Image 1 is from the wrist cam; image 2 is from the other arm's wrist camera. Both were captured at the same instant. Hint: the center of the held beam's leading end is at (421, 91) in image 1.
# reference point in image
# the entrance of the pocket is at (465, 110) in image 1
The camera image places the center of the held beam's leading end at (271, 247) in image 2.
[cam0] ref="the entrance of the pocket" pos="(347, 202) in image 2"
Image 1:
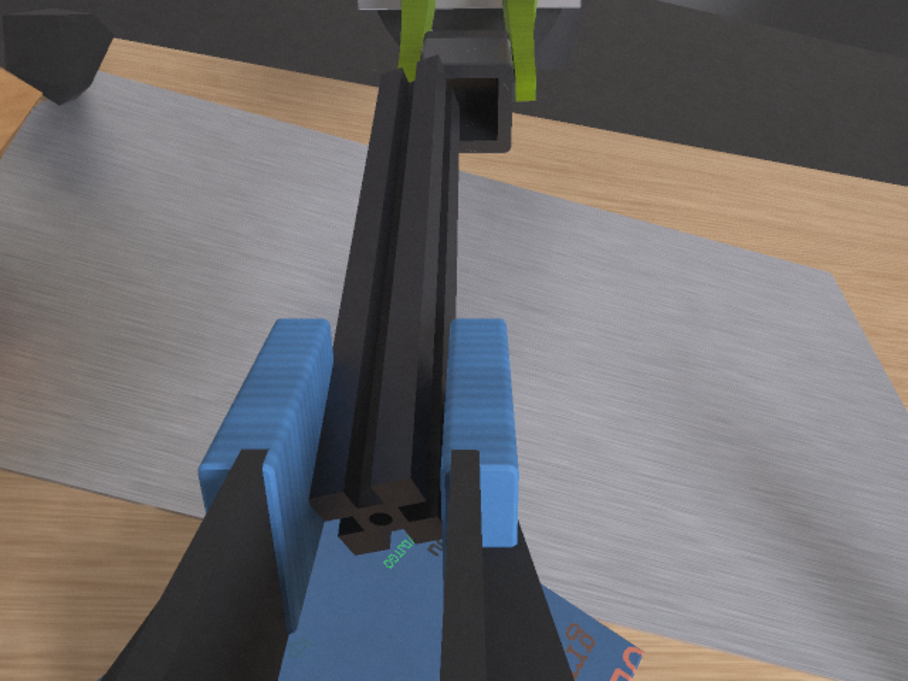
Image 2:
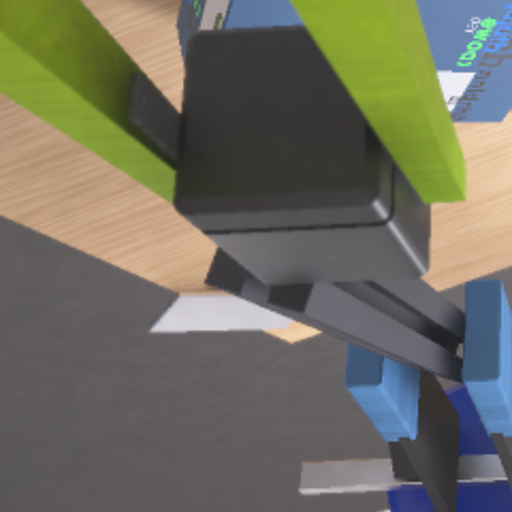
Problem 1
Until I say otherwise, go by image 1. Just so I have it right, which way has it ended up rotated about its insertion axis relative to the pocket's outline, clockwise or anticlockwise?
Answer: Anticlockwise
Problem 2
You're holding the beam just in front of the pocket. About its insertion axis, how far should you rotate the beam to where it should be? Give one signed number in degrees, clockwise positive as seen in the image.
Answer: +20°
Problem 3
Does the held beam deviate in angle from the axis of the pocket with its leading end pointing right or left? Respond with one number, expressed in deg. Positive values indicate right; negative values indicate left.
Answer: -1
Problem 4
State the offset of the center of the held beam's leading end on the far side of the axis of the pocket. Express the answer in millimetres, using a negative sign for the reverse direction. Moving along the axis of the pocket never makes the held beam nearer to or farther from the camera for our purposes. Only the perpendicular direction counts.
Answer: -4.3
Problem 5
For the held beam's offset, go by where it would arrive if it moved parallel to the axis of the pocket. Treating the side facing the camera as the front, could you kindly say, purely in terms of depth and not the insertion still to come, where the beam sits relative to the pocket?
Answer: In front of it
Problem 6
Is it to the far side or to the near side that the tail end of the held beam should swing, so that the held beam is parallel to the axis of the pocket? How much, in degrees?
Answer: near side, 7°
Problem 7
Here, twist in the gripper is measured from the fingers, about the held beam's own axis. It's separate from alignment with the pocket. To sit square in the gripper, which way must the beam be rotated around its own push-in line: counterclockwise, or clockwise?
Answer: It must be rotated clockwise, by 20 degrees.
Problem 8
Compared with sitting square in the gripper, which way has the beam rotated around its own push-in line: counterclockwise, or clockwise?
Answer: It has rotated counterclockwise, by 20 degrees.
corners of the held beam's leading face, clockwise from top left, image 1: (381, 74), (438, 54), (459, 108), (405, 126)
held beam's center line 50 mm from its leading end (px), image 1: (410, 208)
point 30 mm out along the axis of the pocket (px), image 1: (464, 160)
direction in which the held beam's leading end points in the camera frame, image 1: [0.01, -0.70, 0.71]
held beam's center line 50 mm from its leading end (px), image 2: (367, 302)
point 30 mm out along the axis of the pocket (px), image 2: (398, 267)
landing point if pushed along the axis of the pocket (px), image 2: (267, 243)
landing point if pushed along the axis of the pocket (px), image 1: (421, 89)
